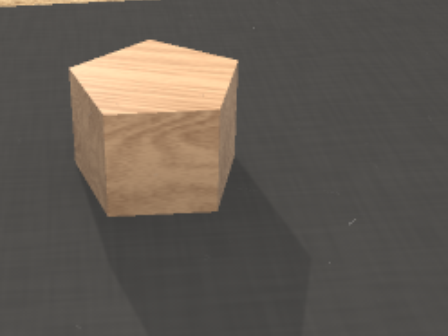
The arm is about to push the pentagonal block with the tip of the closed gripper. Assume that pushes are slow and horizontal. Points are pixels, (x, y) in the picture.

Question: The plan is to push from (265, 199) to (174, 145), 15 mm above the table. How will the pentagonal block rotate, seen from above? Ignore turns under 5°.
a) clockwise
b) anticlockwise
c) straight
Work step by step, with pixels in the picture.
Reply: In the picture, it goes mostly left.
The center of mass is at (156, 126). Projected to the push's height, it's at (156, 135).
The push's line passes through the center of mass.
Pushing left, through the center of mass, slides it with almost no turn.
Answer: c
